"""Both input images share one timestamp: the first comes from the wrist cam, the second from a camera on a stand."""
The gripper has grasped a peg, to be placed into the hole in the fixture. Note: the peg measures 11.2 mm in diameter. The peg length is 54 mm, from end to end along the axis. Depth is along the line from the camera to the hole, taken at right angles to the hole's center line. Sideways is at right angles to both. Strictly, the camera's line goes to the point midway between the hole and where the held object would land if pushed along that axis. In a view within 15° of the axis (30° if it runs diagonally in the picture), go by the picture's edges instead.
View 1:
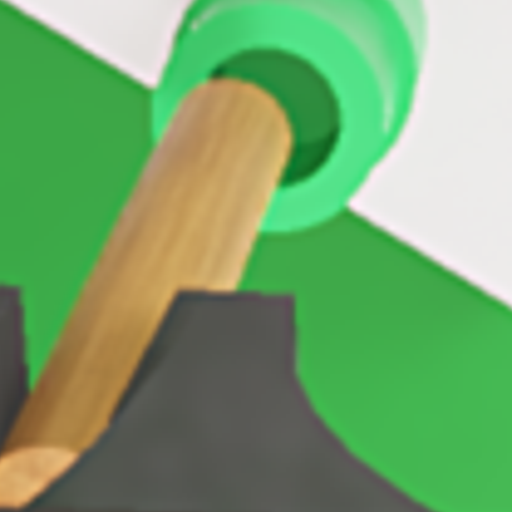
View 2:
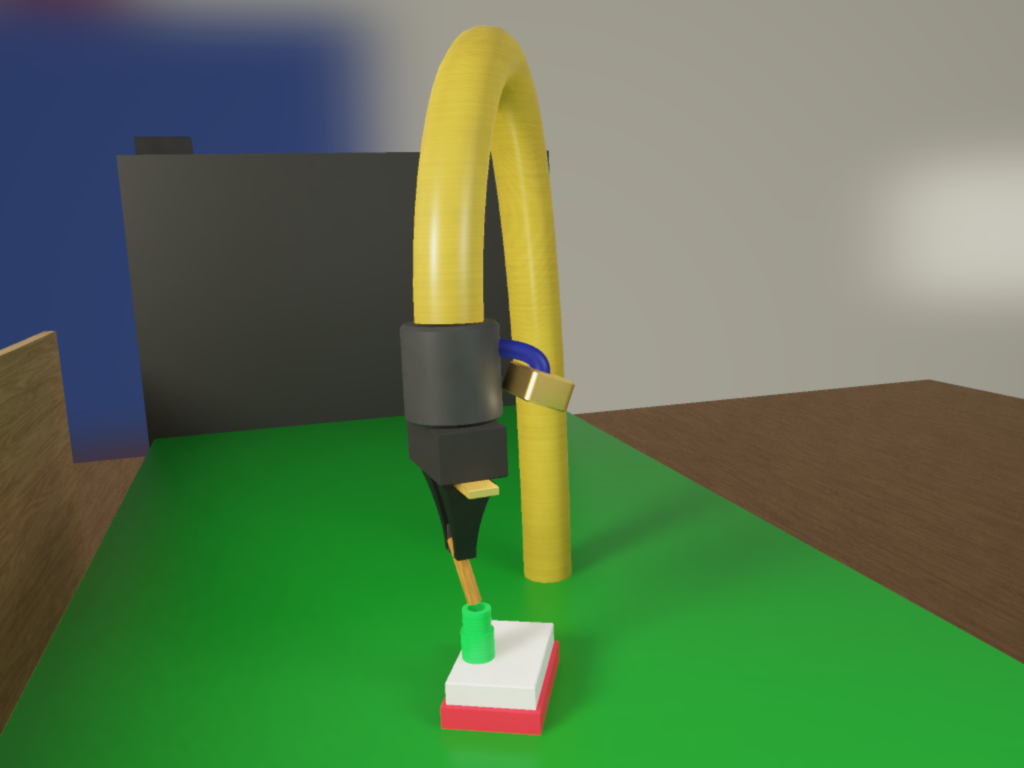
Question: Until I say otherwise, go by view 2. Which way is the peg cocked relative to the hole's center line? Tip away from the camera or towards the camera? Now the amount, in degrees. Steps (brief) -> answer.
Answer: Tip at x=474, y=601
30 mm back along its center line: x=463, y=566
If it were straight, that would be at x=472, y=565
The difference has a component of 0.0 px towards the camera
At about 0.49 px/mm, that's 0.0 / 0.49 = 0.0 mm
Its tail end leans asin(0.0 / 30) = 0° that way
So: 0 deg
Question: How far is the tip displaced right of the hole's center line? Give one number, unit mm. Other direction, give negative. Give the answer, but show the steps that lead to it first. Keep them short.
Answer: Tip at x=474, y=601, hole at x=476, y=607
Gap along the axis ≈ 4.2 mm
Pushed straight in, it lands at x=474, y=606
Its miss has a component of 1.5 px left
Scale that way ≈ 1.28 px/mm
Offset = 1.5 / 1.28 = 1.2 mm
So: -1.2
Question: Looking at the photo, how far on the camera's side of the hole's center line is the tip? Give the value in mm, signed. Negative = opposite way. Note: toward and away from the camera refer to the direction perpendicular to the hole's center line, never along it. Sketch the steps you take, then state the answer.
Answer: View 2: tip at x=474, y=601, hole at x=476, y=607
View 1: tip at x=231, y=133, hole at x=267, y=119
Let g be the gap along the axis, d the offset away from view 2's camera, and s the offset to the right in view 2
s ≈ -1.2 mm
In view 2 it looks 4.9 mm out along the axis: 0.91 g + 0.42 d = 4.9
In view 1 it looks -2.4 mm across the axis (right is positive): -0.98 d - 0.19 s = -2.4
Solving: g = 4.1 mm, d = 2.7 mm
So: -2.7
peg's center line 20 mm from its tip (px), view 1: x=178, y=247
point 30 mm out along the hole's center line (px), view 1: x=215, y=214
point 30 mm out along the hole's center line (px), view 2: x=474, y=571
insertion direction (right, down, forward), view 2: [0.04, 0.98, 0.18]
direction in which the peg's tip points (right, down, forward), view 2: [0.28, 0.94, 0.18]
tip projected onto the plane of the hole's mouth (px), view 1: x=237, y=121
